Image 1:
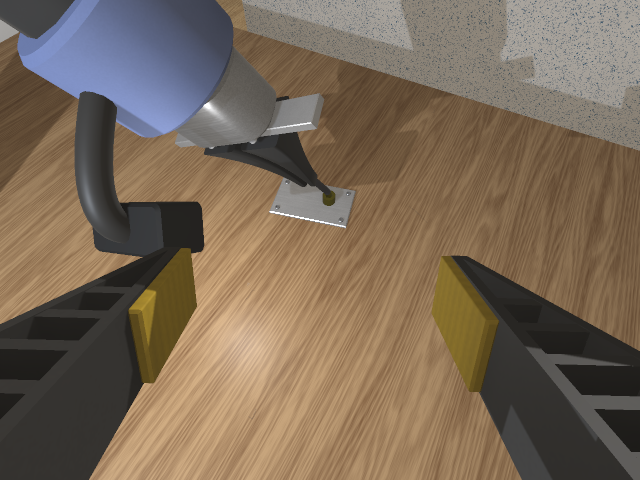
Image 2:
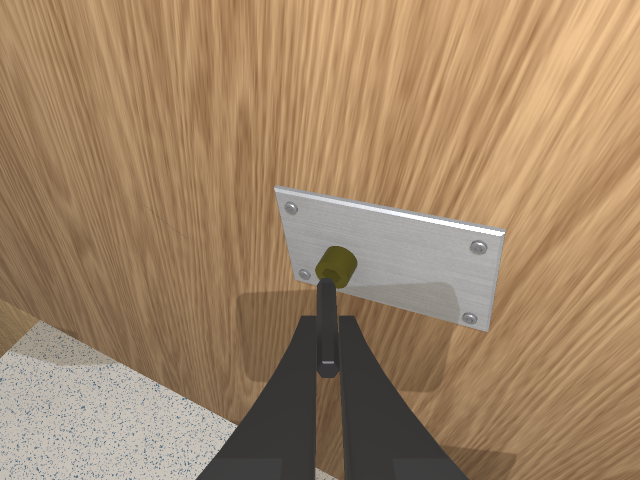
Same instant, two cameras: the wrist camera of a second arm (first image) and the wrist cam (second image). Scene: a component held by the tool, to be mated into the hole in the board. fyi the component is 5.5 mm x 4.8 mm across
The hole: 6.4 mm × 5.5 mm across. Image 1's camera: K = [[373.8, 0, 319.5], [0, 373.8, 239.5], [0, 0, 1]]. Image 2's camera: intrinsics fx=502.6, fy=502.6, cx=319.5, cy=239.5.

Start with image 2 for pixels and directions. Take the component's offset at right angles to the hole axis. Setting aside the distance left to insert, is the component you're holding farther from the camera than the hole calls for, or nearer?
Nearer

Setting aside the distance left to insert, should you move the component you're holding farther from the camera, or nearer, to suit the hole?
Farther

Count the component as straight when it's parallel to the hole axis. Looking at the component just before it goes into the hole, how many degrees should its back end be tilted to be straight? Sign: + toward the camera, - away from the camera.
-28°

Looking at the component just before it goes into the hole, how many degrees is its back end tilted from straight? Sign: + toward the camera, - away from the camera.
+28°

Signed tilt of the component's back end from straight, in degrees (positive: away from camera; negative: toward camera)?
-28°

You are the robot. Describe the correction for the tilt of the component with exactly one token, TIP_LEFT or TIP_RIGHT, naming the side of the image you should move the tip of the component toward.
TIP_RIGHT
